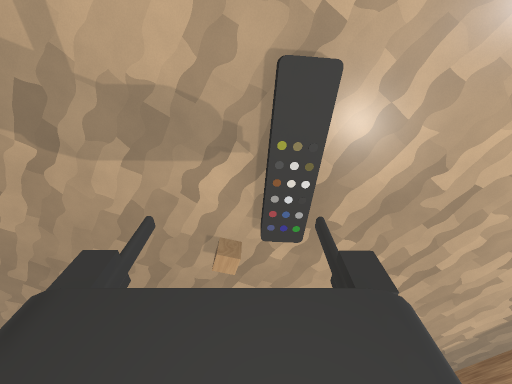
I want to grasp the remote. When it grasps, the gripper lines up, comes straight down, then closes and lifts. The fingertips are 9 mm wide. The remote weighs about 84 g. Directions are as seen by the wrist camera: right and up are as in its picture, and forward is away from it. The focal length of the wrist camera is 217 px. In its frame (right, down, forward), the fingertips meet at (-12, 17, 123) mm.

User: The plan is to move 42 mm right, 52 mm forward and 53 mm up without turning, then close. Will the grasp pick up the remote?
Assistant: Yes

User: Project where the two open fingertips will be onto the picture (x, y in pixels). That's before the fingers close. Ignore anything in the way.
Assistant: (238, 145) and (349, 146)

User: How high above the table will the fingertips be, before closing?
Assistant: 6 mm
